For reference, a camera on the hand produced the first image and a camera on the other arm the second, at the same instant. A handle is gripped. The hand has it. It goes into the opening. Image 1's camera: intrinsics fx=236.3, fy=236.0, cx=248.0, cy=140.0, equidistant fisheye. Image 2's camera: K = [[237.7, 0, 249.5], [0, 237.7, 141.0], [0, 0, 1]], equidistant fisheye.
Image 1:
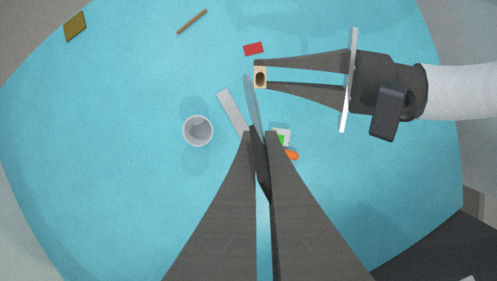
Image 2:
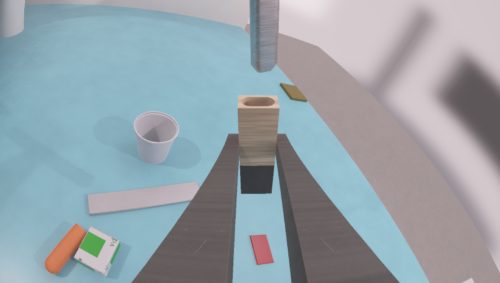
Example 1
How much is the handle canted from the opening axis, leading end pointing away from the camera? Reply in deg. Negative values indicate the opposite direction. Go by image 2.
+5

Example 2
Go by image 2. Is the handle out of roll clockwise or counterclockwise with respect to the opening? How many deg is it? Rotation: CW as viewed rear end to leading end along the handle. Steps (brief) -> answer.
Across its leading end, its midline runs from (256, 71) to (271, 68)
Matched to the opening, that would run from (256, 70) to (272, 70)
So it's rolled about 22° counterclockwise
=> counterclockwise, 22°

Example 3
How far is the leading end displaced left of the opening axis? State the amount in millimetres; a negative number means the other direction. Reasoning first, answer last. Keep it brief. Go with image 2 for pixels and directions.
Leading end at (264, 70), opening at (258, 101)
Gap along the axis ≈ 10.8 mm
Pushed straight in, it lands at (263, 89)
Its miss has a component of 5.0 px right
Scale that way ≈ 2.02 px/mm
Offset = 5.0 / 2.02 = 2.5 mm
=> -2.5

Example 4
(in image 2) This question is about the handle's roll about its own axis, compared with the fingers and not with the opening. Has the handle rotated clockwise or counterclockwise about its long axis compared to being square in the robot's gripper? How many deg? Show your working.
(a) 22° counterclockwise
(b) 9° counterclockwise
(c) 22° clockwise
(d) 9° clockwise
Across its leading end, its midline runs from (256, 71) to (271, 68)
Square in the fingers, that would run from (256, 70) to (272, 70)
So it's rolled about 22° counterclockwise
=> a

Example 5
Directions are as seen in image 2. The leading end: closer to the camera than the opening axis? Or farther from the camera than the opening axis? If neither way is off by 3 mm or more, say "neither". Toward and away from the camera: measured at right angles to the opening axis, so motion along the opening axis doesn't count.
farther

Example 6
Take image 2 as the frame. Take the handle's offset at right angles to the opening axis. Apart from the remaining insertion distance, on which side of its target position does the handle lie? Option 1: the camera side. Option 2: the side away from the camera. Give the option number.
2
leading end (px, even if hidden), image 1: (246, 79)
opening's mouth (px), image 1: (260, 79)
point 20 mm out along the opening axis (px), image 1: (260, 85)
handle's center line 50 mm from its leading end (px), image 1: (251, 97)
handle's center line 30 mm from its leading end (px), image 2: (264, 11)
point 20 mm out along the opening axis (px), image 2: (259, 61)
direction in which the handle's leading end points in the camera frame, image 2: [0.02, 0.72, 0.69]
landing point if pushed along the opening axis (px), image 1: (247, 76)

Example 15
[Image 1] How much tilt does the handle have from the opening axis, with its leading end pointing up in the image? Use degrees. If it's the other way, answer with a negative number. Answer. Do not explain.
+1

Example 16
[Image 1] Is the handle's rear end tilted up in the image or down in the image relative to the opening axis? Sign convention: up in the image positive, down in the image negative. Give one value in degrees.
-1

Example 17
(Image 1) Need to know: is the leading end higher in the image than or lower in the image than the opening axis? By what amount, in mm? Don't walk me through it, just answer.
higher, 3.1 mm

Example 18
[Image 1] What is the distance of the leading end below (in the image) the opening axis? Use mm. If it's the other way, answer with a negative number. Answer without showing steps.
-3.1
